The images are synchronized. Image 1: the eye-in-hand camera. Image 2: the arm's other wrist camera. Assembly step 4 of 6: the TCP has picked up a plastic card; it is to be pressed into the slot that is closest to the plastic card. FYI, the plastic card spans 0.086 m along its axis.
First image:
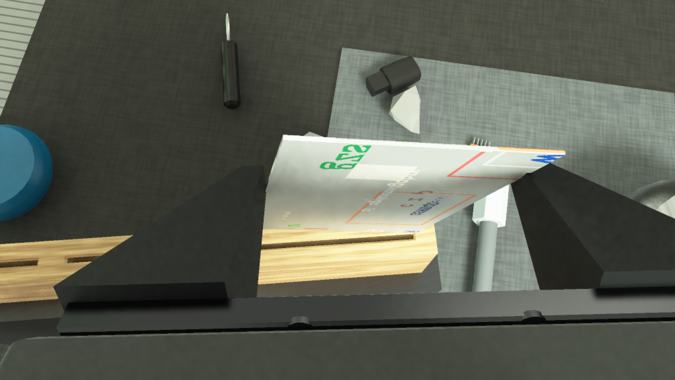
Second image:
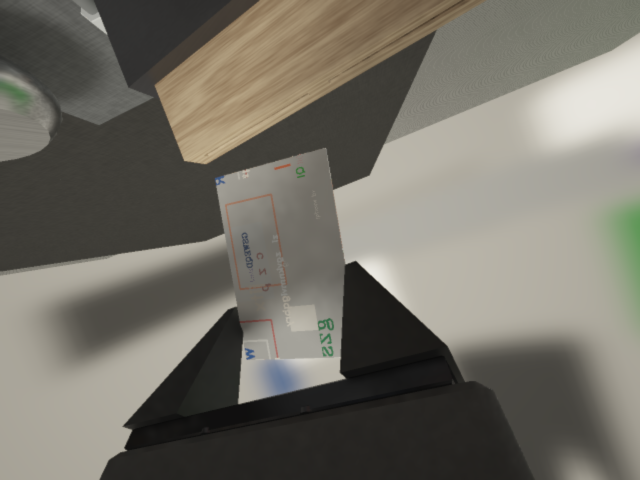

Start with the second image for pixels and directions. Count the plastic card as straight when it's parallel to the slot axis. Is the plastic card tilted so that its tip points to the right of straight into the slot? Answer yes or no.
yes

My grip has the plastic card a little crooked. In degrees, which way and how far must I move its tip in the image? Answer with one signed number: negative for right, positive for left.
11°
